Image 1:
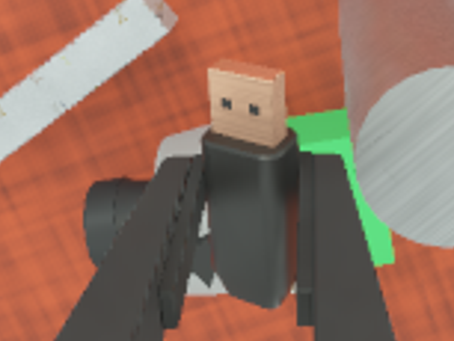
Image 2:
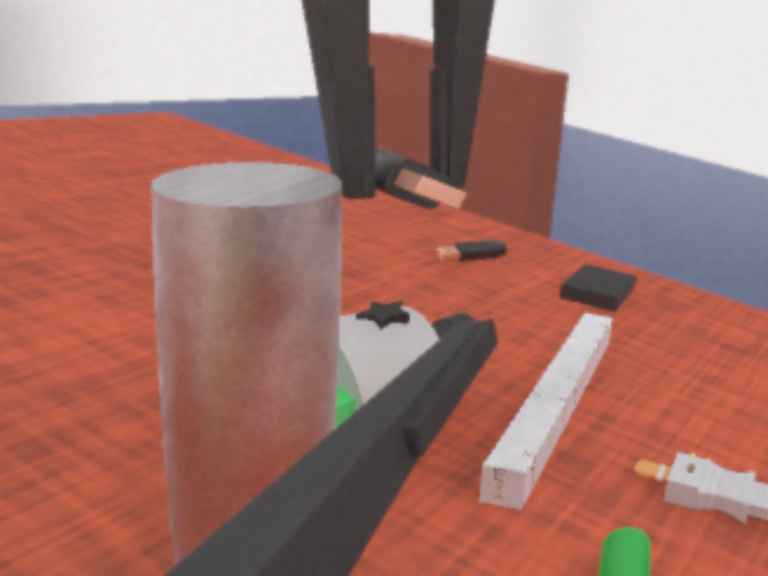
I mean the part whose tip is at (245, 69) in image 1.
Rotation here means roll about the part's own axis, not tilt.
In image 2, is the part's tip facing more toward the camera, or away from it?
Toward

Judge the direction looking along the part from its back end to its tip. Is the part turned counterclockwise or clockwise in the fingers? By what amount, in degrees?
Counterclockwise, 26°
